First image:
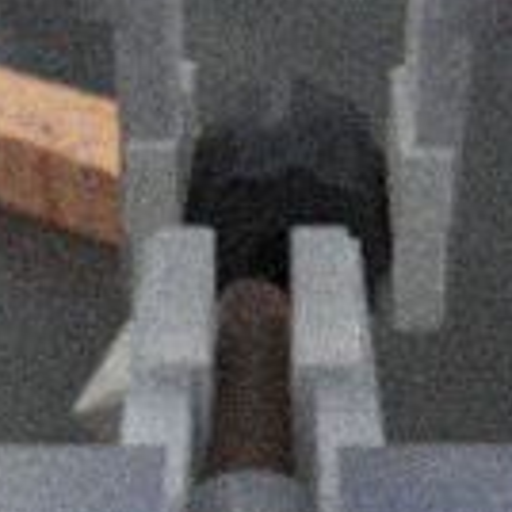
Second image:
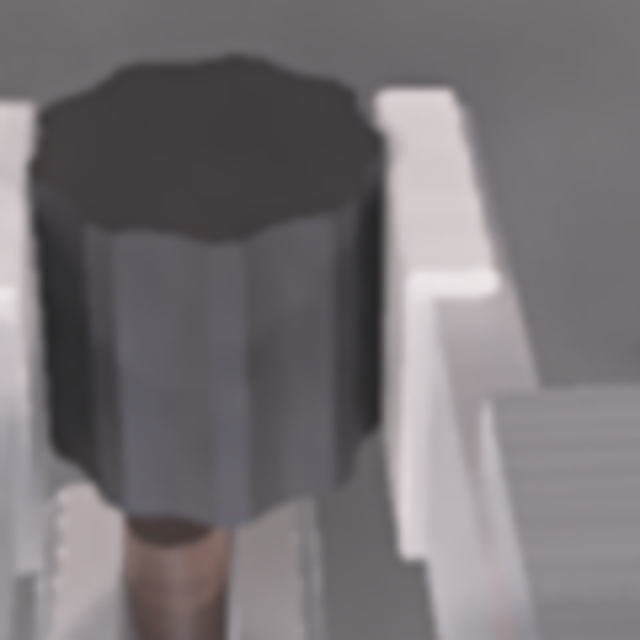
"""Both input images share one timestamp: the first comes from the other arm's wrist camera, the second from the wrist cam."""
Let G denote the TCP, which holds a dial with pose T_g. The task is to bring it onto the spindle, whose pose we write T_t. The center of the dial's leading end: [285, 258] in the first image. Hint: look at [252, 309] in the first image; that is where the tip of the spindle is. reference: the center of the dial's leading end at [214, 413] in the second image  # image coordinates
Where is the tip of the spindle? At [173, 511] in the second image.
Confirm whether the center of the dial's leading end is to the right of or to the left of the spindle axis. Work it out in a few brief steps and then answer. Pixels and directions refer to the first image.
Leading end at [285, 258], spindle at [252, 309]
Gap along the axis ≈ 9.5 mm
Pushed straight on, it lands at [287, 305]
Its miss has a component of 34.9 px to the right
Scale that way ≈ 9.26 px/mm
Offset = 34.9 / 9.26 = 3.8 mm
Final answer: right

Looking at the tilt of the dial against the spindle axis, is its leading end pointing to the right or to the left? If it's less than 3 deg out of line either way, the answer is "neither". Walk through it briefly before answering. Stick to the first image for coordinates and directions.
Leading end at [285, 258]
20 mm back along its center line: [288, 175]
If it were straight, that would be at [282, 175]
The difference has a component of 6.5 px to the right
At about 7.94 px/mm, that's 6.5 / 7.94 = 0.8 mm
Its rear end leans asin(0.8 / 20) = 2° that way, so its leading end points to the left
Final answer: neither

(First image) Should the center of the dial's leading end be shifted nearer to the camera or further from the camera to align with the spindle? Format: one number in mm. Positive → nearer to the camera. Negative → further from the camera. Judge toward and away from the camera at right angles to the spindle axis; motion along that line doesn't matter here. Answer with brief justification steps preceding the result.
The first image: leading end at [285, 258], spindle at [252, 309]
The second image: leading end at [214, 413], spindle at [173, 511]
Let g be the gap along the axis, d the offset away from the first image's camera, and s the offset to the right in the first image
s ≈ 3.8 mm
In the first image it looks 5.8 mm out along the axis: 0.55 g - 0.83 d + 0.02 s = 5.8
In the second image it looks 6.6 mm out along the axis: 0.75 g + 0.66 d - 0.07 s = 6.6
Solving: g = 9.6 mm, d = -0.5 mm
Final answer: -0.5
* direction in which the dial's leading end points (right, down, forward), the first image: [-0.04, 0.44, -0.90]
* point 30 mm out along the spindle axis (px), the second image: [140, 176]
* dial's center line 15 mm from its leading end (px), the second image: [209, 242]
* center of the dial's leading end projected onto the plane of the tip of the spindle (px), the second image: [223, 514]
